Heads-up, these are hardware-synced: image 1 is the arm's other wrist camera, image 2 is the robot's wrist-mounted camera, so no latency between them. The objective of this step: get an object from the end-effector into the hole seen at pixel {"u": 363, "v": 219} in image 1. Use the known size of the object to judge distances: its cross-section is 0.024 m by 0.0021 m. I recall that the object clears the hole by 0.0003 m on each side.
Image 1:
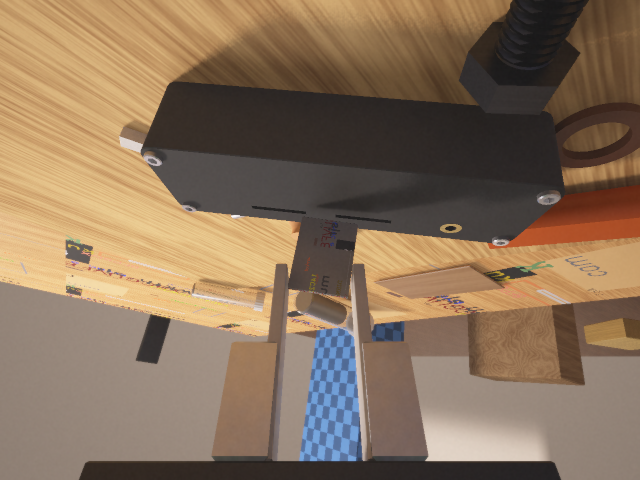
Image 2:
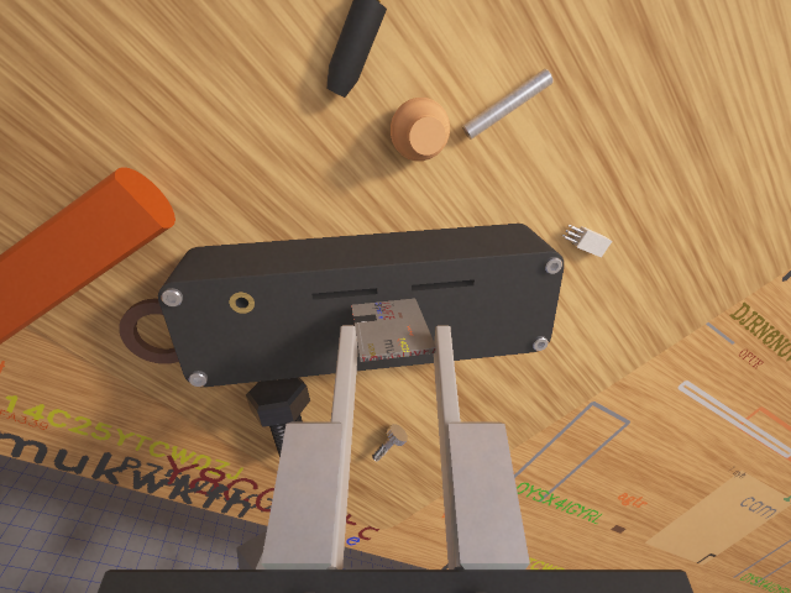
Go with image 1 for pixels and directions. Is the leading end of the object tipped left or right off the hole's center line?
Right
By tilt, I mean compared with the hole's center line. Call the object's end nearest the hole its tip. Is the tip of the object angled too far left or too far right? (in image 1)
Too far right
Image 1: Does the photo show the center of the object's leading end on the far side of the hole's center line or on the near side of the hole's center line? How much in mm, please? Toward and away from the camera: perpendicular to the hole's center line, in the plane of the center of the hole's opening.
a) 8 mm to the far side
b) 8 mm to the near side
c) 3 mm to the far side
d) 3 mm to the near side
d
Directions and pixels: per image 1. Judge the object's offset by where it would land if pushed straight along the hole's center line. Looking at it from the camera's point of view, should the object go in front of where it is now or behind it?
behind
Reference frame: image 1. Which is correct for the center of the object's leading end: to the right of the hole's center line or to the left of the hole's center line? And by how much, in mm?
14 mm left
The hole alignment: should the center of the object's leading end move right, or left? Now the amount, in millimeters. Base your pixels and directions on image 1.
14 mm right
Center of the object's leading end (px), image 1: (330, 221)
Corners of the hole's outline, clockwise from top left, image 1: (335, 214), (391, 220), (390, 223), (335, 217)
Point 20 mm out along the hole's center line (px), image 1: (359, 261)
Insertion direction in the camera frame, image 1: [0.13, -0.91, 0.40]
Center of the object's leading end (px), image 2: (383, 303)
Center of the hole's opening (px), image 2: (345, 293)
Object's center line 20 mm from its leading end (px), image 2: (392, 333)
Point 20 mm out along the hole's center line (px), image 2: (347, 322)
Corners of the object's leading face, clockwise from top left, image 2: (351, 304), (415, 298), (415, 302), (351, 309)
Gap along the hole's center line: 4 mm
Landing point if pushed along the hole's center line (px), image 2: (382, 298)
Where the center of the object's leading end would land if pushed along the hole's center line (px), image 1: (331, 212)
